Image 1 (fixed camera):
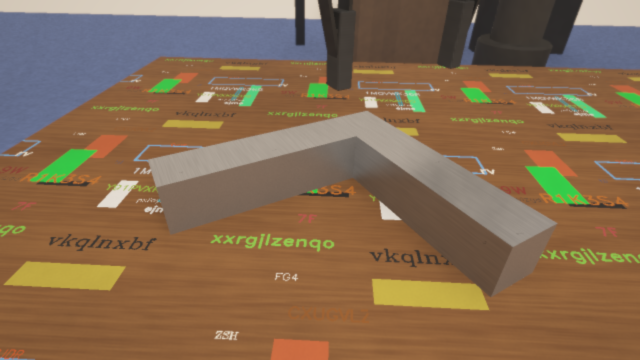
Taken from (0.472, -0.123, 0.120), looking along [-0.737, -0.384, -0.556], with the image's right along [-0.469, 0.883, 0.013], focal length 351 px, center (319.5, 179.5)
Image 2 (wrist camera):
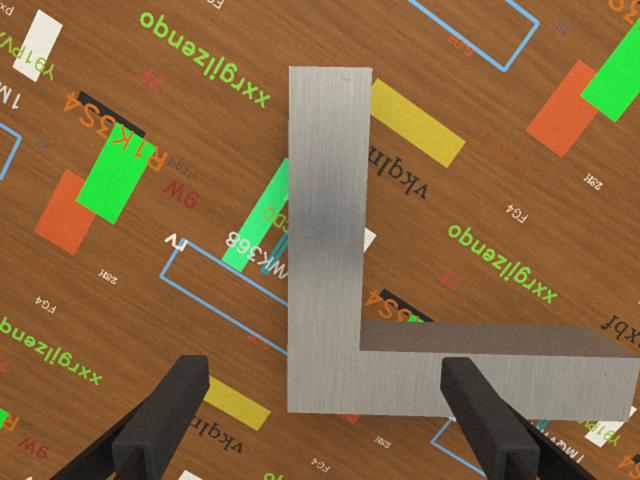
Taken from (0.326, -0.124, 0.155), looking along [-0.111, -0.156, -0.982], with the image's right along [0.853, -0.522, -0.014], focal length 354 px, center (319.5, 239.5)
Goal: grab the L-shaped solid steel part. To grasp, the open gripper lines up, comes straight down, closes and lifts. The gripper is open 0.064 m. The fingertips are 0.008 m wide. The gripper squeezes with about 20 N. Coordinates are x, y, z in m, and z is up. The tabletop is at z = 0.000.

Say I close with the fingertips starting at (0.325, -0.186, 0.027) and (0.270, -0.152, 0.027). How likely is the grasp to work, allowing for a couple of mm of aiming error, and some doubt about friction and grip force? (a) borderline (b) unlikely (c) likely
b
